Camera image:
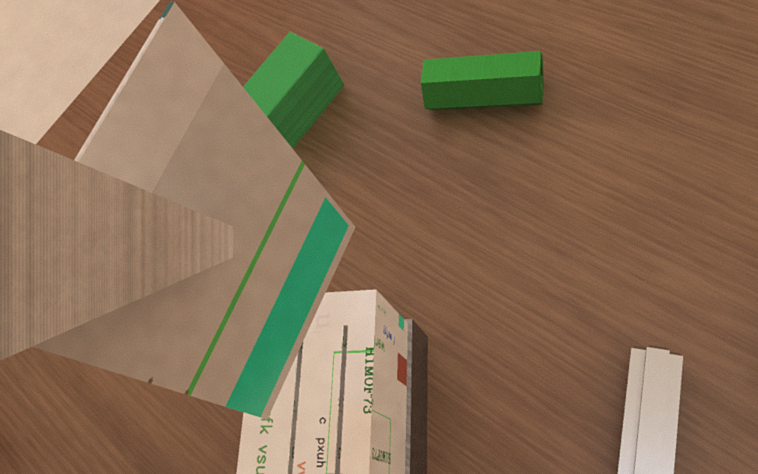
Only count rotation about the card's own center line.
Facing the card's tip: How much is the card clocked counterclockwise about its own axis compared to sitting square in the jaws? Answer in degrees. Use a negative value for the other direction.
17
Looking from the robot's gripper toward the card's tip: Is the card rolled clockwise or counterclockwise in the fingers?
clockwise
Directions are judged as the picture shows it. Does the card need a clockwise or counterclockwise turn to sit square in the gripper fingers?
counterclockwise
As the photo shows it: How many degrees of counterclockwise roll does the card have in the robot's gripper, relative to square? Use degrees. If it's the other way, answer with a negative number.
-17
